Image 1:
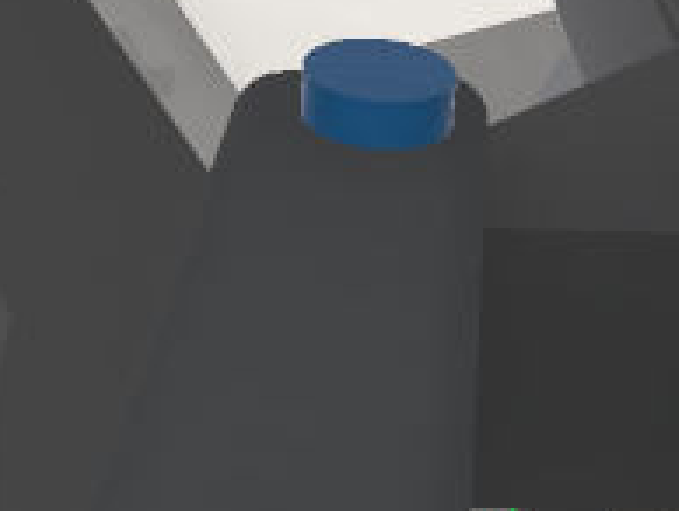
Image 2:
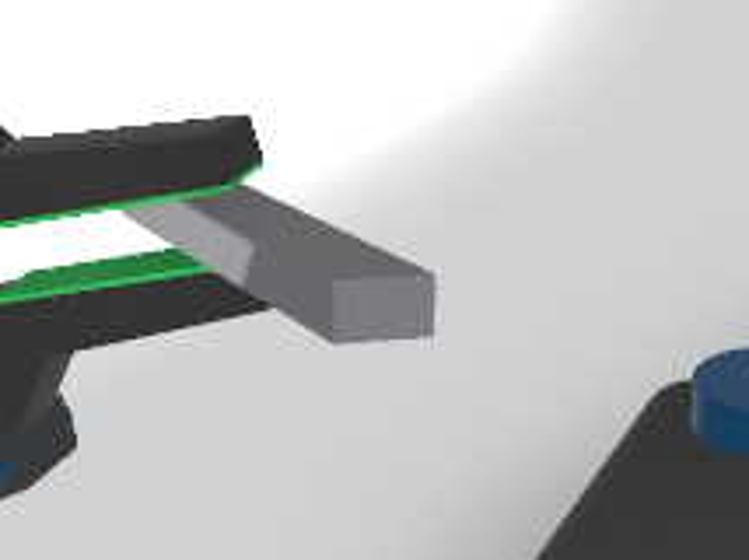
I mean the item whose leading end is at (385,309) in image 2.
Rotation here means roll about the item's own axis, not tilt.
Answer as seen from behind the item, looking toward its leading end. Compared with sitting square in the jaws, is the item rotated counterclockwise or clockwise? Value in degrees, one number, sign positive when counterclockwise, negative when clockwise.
19
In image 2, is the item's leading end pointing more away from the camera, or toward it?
toward
